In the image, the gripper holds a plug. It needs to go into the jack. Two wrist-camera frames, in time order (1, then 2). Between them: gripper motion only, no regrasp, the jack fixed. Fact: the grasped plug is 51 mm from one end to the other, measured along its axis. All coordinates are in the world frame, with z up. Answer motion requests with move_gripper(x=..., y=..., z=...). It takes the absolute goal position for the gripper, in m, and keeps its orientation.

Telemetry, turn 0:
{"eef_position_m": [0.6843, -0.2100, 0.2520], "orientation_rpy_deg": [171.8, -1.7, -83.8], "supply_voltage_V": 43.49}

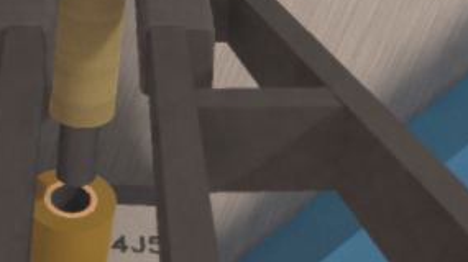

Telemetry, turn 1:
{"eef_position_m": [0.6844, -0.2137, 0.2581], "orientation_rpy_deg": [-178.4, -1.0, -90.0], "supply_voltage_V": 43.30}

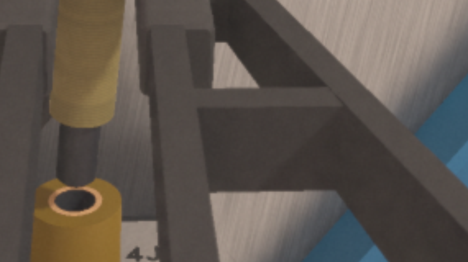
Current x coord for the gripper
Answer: 0.6844

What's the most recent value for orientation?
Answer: [-178.4, -1.0, -90.0]

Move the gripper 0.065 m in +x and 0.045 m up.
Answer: move_gripper(x=0.7494, y=-0.2137, z=0.3031)
